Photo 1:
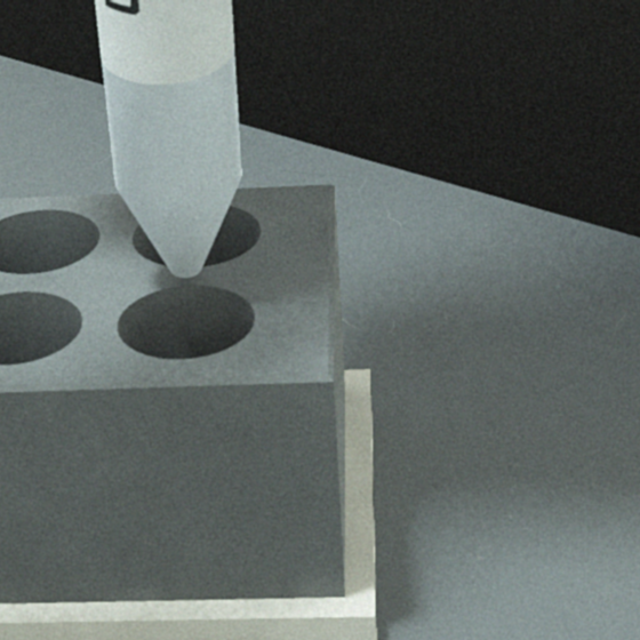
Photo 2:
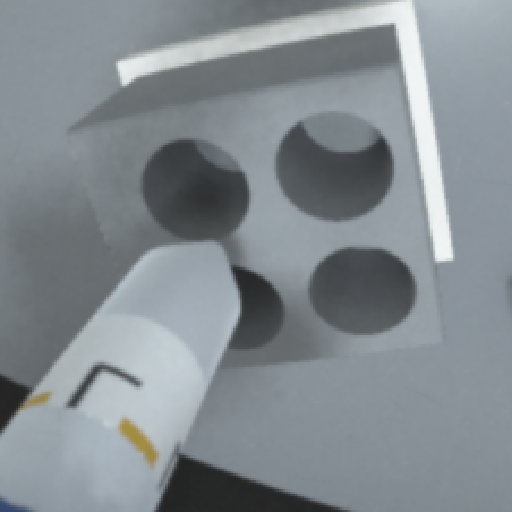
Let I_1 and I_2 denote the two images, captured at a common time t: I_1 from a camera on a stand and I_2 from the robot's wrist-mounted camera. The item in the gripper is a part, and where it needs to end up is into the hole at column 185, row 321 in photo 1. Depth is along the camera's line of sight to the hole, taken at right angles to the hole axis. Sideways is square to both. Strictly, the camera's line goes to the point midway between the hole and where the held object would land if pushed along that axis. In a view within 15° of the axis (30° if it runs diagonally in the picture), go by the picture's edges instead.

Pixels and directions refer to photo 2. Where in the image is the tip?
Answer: (212, 252)
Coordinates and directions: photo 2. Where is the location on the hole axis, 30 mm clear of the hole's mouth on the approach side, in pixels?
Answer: (157, 254)
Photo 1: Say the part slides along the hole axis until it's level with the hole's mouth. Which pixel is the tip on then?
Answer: (187, 281)
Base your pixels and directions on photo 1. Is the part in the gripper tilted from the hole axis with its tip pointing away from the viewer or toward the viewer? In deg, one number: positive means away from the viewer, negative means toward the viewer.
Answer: +5
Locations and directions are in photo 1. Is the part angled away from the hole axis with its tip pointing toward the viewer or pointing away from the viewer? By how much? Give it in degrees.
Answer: away, 5°
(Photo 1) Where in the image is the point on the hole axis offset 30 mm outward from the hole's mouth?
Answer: (173, 190)
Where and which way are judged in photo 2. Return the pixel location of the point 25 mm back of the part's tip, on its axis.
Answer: (181, 302)
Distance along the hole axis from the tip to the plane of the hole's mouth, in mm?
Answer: 3.0 mm
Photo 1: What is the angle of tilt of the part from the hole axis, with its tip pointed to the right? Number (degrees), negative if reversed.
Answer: -1
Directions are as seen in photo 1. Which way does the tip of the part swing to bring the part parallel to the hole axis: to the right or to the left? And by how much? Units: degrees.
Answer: right, 1°
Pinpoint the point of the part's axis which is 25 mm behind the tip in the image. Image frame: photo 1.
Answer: (177, 167)
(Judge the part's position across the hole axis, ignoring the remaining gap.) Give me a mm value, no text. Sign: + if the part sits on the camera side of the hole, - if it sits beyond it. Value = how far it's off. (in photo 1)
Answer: -15.6
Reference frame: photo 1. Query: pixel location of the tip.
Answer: (185, 268)
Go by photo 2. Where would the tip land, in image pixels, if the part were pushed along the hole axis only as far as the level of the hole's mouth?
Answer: (215, 246)
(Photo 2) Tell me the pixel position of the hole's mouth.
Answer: (194, 192)
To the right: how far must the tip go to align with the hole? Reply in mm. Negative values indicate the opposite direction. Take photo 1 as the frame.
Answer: -1.1
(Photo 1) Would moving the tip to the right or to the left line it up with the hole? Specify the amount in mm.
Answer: left, 1.1 mm
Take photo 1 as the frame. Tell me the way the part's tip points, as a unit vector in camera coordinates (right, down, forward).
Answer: [0.08, 0.79, 0.60]
